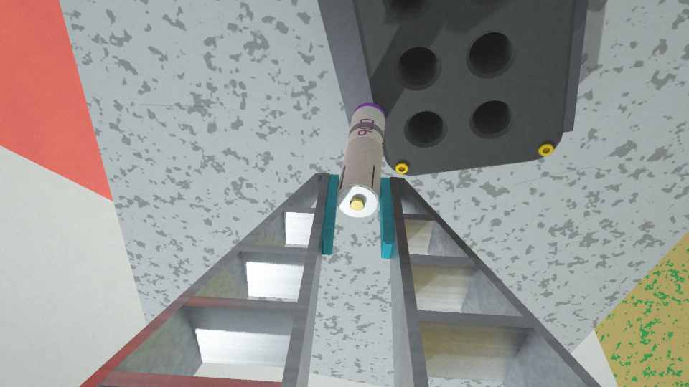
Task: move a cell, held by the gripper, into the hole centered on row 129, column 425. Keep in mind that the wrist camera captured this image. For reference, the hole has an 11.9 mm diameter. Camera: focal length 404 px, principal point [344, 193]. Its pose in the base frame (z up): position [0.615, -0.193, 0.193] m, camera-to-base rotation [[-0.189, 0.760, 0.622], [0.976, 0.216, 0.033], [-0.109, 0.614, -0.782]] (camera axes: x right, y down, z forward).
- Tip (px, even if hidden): [368, 117]
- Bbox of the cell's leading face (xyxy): [353, 102, 384, 130]
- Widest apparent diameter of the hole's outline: 37 px
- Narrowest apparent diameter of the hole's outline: 32 px
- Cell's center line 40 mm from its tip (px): [358, 192]
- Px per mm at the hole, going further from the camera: 2.7
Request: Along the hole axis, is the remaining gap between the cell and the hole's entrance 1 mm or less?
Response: Yes
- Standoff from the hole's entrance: 0.2 mm
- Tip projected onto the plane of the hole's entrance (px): [368, 116]
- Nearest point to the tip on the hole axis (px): [425, 129]
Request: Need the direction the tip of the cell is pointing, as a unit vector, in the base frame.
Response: [0.00, 0.00, -1.00]
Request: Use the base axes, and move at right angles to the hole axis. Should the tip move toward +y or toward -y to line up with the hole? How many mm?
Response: +y, 19.0 mm
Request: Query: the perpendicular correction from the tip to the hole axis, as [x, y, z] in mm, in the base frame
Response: [-0.2, 19.0, 0.0]
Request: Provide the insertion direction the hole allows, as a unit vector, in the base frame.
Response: [0.00, 0.00, -1.00]
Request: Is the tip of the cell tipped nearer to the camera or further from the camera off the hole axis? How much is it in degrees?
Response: 0.0 degrees
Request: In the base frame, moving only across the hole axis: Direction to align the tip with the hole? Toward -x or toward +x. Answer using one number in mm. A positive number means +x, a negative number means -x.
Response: -0.2
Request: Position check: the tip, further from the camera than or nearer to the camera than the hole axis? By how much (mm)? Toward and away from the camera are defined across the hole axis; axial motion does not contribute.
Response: Nearer, 4.7 mm
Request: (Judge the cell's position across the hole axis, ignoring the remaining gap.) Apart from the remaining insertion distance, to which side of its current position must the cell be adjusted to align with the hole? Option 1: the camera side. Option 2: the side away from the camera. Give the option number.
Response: 2
